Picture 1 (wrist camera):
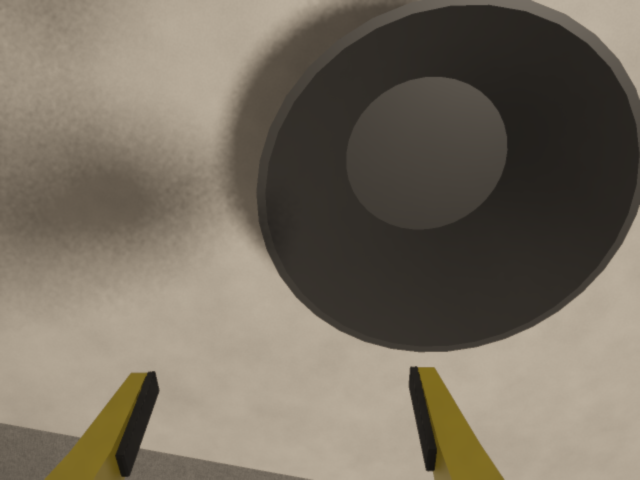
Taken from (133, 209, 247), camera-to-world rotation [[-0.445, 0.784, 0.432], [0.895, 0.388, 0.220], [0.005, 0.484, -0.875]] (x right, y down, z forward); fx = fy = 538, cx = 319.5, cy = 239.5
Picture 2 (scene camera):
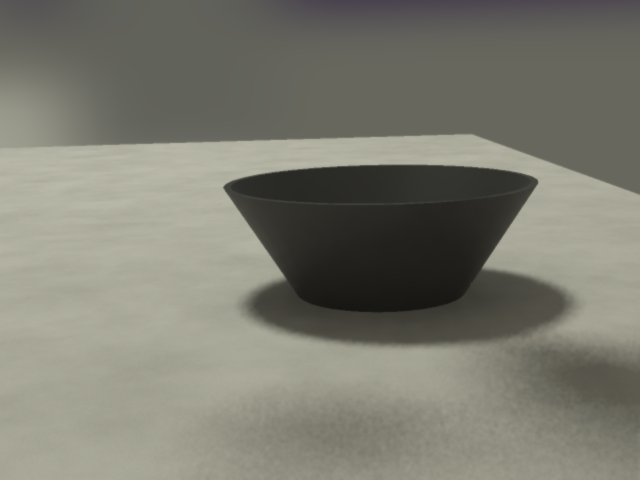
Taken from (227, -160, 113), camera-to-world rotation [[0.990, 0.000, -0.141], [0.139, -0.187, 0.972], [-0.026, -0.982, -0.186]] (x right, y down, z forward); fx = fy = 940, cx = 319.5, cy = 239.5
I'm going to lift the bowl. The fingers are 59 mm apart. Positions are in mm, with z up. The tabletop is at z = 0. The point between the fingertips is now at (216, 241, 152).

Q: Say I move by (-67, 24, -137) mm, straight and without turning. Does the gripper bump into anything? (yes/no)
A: yes

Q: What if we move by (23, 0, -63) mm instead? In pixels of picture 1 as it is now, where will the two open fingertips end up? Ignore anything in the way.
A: (183, 297) and (348, 293)

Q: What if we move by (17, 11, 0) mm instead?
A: (179, 439) and (412, 435)

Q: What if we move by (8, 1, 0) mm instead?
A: (150, 403) and (393, 398)

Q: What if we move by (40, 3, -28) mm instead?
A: (149, 406) and (336, 402)
